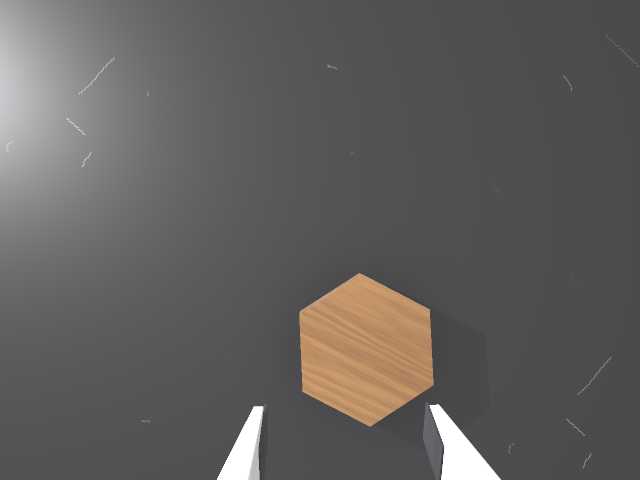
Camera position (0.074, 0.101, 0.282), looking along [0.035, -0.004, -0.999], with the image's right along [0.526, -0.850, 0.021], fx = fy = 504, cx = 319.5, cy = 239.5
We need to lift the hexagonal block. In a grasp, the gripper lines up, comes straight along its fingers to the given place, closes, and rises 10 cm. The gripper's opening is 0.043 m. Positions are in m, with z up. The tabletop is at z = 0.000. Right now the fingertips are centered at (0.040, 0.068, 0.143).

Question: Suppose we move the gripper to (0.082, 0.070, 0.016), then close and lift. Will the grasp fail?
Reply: Yes

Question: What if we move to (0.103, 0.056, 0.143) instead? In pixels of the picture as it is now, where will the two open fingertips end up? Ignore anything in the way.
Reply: (423, 251) and (576, 251)

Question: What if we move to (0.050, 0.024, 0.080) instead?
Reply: (386, 406) and (493, 405)
